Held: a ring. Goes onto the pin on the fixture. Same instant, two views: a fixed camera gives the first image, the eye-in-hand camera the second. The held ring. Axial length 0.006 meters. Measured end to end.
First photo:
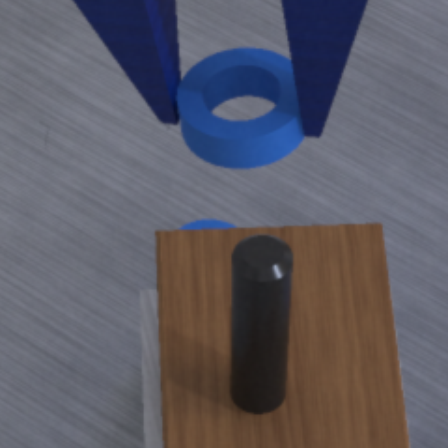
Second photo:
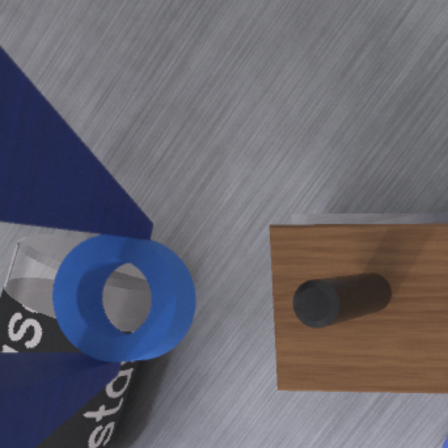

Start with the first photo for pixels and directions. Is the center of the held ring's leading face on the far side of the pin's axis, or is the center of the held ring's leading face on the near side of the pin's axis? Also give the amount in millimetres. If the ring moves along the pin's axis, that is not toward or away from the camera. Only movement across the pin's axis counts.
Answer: 12 mm to the near side
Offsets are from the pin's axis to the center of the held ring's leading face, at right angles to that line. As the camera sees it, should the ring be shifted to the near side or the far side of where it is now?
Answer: the far side
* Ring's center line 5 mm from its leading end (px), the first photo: [242, 99]
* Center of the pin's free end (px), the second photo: [313, 304]
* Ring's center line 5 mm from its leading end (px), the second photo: [119, 298]
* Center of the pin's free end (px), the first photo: [262, 251]
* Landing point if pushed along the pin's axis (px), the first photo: [241, 304]
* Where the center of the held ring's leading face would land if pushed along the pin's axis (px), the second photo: [261, 284]
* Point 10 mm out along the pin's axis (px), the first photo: [263, 213]
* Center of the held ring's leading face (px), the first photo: [245, 123]
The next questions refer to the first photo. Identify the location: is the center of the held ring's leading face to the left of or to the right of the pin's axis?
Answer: Left
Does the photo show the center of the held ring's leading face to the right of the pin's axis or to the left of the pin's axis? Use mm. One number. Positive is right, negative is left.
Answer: -3
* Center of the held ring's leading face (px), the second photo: [138, 299]
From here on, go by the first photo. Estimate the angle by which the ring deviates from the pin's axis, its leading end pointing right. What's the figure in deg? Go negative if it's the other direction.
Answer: 5.4
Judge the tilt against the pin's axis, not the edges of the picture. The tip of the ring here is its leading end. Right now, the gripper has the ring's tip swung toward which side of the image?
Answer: Right
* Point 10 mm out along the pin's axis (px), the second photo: [294, 308]
